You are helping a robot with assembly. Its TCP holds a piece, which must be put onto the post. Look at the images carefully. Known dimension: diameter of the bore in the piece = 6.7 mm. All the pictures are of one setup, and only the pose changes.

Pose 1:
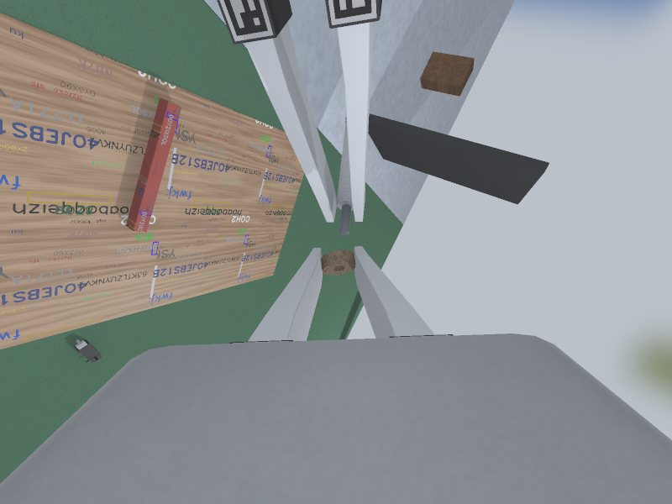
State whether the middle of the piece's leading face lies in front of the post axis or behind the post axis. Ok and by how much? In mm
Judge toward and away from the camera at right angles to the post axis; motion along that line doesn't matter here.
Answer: In front, 1.1 mm

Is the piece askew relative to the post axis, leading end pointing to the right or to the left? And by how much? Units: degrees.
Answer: Left, 15°

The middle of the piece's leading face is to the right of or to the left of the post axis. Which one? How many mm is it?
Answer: Left, 2.9 mm
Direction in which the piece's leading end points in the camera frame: [-0.17, -0.89, 0.41]

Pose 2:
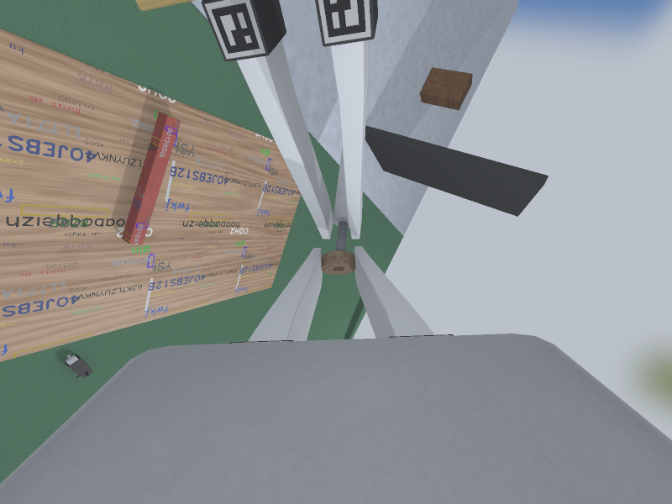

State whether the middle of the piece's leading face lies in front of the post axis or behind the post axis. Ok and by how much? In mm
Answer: In front, 0.8 mm

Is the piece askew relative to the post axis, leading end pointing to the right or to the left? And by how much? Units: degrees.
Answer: Left, 8°

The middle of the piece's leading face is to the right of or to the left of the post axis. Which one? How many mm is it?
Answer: Left, 1.0 mm
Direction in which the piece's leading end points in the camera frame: [-0.03, -0.91, 0.41]

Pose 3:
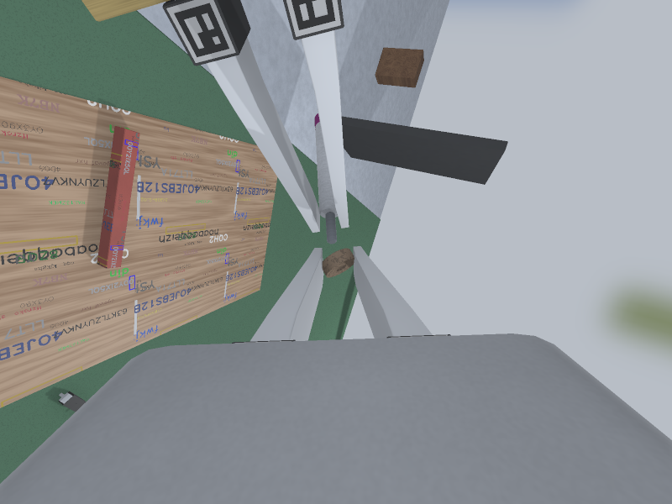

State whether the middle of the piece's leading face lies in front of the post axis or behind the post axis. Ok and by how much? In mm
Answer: In front, 0.7 mm

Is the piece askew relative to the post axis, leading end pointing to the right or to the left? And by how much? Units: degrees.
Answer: Left, 25°

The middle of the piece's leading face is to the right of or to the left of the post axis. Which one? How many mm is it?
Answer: Right, 1.3 mm
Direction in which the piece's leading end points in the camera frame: [-0.49, -0.81, 0.32]

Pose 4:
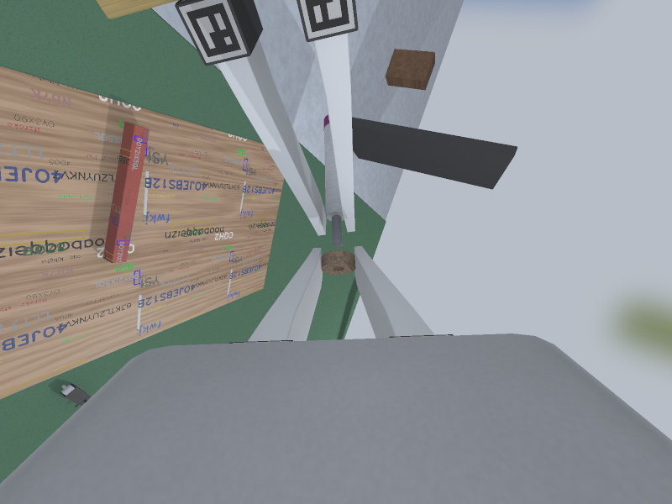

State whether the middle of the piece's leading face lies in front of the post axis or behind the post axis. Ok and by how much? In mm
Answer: 0.0 mm

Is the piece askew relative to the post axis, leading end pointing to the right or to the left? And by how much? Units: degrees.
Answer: 0°

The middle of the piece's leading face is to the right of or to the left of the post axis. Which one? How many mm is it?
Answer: 0.0 mm
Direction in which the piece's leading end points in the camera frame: [-0.03, -0.91, 0.41]

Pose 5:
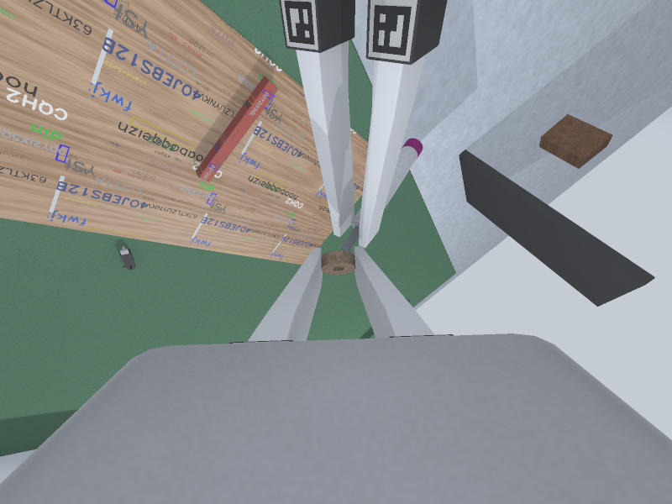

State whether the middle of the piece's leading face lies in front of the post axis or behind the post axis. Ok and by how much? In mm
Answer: In front, 5.6 mm

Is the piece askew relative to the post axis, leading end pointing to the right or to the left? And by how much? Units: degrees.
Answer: Left, 33°
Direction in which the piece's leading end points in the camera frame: [-0.03, -0.91, 0.41]

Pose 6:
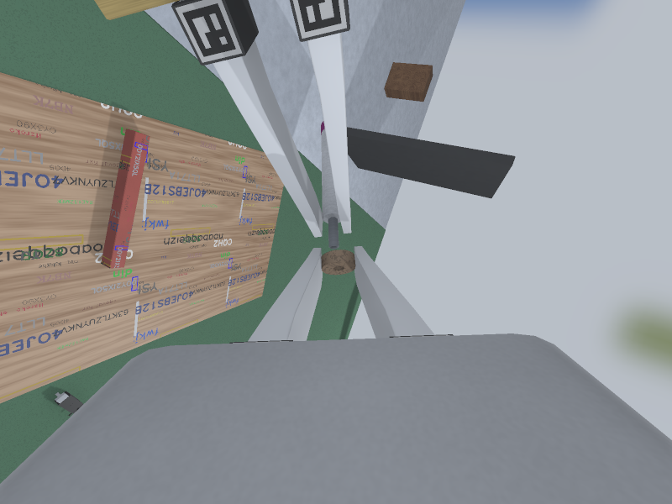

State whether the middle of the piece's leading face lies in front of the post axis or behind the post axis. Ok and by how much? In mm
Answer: In front, 0.1 mm

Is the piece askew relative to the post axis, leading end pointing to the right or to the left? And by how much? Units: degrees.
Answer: Left, 3°

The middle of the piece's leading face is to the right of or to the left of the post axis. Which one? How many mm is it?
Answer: Right, 2.1 mm
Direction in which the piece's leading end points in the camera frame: [-0.08, -0.90, 0.44]

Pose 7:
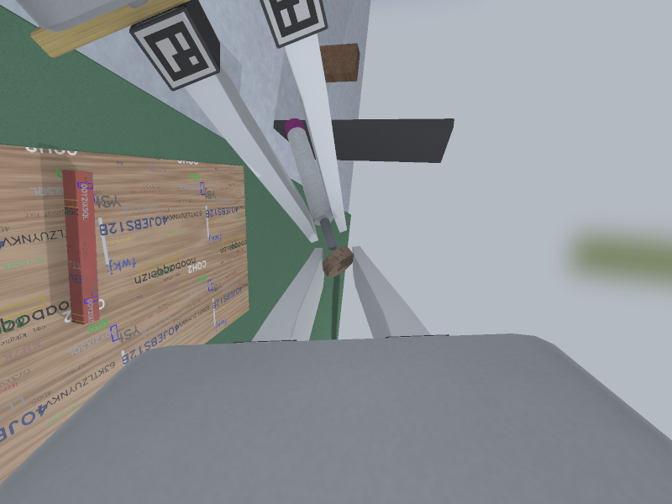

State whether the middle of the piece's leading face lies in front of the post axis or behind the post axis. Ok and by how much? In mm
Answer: Behind, 1.3 mm

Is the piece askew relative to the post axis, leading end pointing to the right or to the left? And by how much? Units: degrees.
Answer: Left, 20°

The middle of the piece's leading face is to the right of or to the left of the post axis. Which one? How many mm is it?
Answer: Left, 1.0 mm
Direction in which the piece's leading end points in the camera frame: [-0.60, -0.73, 0.33]

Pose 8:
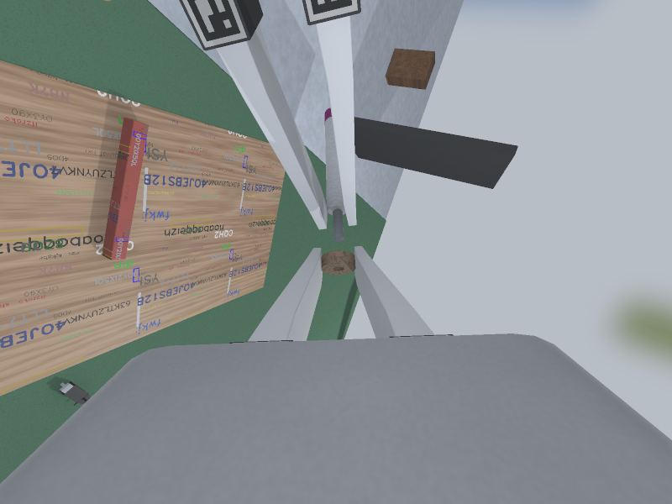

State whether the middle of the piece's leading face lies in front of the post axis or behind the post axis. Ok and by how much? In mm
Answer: Behind, 3.6 mm

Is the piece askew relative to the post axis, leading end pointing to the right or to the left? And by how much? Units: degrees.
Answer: 0°

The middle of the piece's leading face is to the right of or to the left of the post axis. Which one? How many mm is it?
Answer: Left, 0.8 mm
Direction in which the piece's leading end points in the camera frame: [-0.03, -0.91, 0.41]
